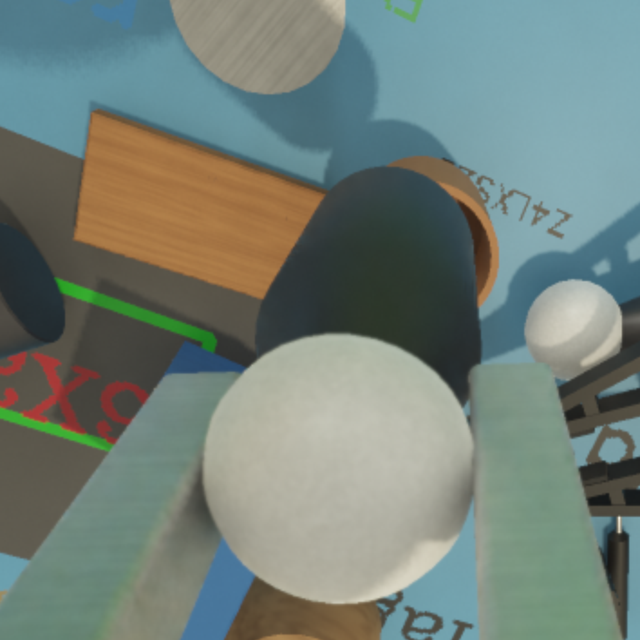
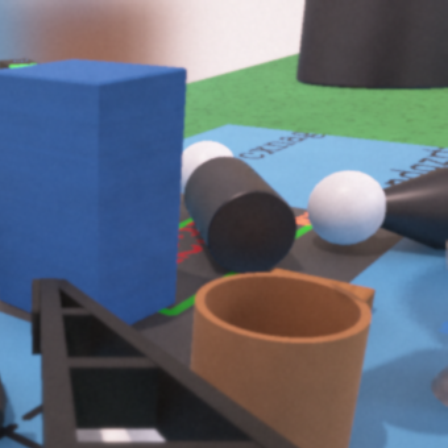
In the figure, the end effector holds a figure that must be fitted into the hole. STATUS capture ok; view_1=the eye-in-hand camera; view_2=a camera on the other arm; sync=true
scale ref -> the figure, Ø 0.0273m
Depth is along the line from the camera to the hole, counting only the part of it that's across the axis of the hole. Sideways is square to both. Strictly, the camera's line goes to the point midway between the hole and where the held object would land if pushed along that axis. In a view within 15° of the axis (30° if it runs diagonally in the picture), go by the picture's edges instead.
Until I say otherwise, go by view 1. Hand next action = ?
Tilt the figure's rear end 3° to the right, pivoting on its leading end. Shift the figure 6 mm to the right and 12 mm toward the bottom of the picture. Then guide it straight in.
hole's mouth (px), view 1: (425, 258)
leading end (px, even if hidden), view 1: (391, 252)
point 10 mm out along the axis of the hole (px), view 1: (426, 271)
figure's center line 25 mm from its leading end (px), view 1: (381, 298)
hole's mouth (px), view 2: (280, 304)
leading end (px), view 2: (380, 82)
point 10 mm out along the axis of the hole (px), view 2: (286, 254)
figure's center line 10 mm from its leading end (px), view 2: (389, 18)
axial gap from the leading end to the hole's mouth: 40 mm
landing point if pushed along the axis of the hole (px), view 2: (345, 298)
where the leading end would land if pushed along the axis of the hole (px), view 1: (394, 201)

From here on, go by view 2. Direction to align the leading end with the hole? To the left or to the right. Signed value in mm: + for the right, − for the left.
-11

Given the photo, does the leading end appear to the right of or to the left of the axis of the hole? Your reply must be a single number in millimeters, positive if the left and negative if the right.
-11
